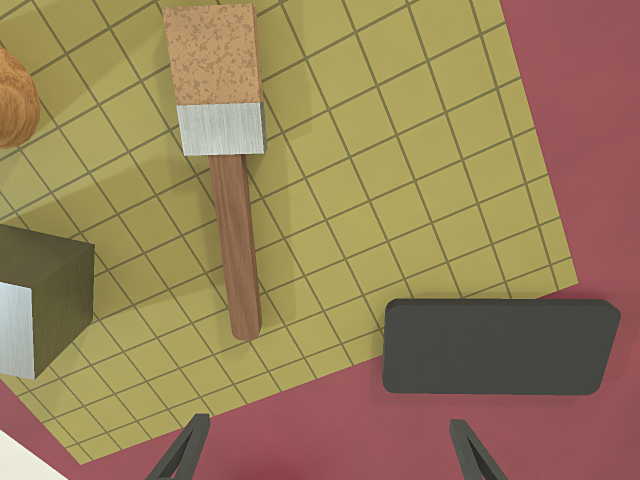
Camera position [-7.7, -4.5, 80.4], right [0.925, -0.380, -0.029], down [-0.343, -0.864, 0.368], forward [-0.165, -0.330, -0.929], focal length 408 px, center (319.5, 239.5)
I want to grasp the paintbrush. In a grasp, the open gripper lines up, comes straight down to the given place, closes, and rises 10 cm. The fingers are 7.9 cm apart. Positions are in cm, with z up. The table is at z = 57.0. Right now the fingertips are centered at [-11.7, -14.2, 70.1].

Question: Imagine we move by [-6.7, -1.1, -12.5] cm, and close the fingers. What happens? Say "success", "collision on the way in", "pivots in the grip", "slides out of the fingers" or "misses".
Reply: success

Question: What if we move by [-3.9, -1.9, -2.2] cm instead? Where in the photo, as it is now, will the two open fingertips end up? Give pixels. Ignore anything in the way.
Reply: [164, 435] and [355, 440]

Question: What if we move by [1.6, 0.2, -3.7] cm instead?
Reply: [266, 334] and [462, 337]

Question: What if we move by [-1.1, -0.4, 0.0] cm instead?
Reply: [186, 437] and [420, 443]

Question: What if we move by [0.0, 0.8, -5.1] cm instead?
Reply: [233, 316] and [413, 319]

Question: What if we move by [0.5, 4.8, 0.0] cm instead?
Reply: [149, 296] and [422, 300]

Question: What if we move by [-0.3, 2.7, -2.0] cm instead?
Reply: [181, 323] and [405, 327]
